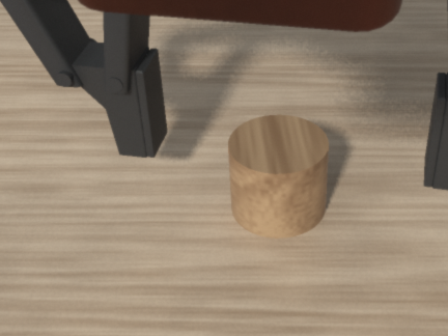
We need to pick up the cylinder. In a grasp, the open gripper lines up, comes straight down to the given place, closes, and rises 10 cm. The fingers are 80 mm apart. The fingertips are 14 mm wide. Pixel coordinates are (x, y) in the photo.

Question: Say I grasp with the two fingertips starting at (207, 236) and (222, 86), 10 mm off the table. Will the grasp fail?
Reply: Yes.
